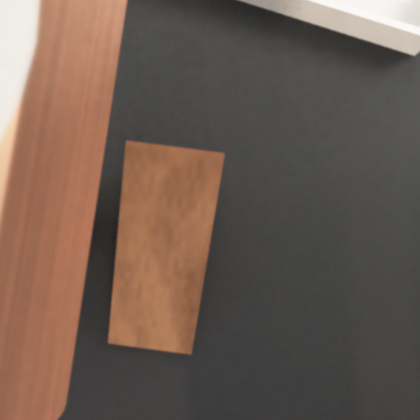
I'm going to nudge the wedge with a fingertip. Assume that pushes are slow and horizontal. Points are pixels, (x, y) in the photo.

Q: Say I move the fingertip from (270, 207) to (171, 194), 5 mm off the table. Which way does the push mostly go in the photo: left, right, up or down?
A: left

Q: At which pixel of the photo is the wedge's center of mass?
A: (164, 230)

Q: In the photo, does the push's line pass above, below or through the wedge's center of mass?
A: Above it

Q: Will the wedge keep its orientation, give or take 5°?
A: No
